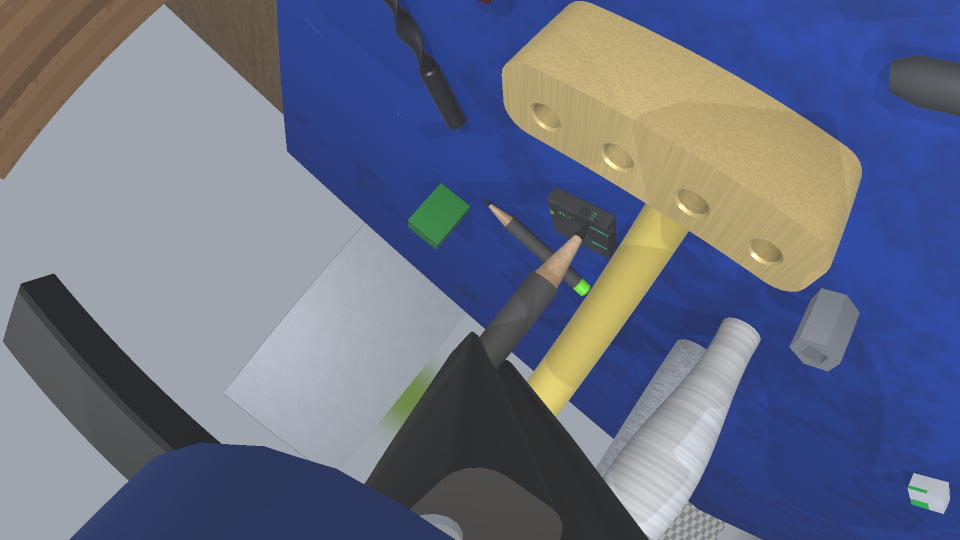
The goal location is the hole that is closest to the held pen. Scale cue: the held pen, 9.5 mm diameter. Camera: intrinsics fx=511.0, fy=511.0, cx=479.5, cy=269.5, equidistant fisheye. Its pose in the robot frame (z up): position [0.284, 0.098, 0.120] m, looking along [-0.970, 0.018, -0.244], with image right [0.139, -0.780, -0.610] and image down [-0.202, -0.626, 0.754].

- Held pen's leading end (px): (588, 224)
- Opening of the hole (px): (617, 158)
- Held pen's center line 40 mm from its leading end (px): (504, 332)
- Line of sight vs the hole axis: 56.5°
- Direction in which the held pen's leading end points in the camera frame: [0.62, -0.77, 0.15]
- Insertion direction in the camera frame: [0.61, -0.75, 0.24]
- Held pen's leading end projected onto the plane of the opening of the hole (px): (622, 177)
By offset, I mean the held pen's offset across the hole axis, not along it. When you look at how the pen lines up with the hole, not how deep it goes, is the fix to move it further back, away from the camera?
No
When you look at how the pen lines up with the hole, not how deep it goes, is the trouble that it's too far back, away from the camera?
Yes
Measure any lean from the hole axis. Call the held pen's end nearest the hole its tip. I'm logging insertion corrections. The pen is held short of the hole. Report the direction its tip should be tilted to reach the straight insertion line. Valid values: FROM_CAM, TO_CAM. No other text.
FROM_CAM
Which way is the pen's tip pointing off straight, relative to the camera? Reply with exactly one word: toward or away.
toward
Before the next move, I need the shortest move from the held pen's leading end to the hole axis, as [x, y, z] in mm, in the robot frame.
[6.6, 5.4, 0.0]
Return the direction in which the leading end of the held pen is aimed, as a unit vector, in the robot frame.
[0.09, 0.00, -1.00]
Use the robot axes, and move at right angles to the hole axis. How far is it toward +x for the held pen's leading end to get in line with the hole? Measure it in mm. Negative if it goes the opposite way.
+6.6
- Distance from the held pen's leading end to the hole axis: 8.5 mm
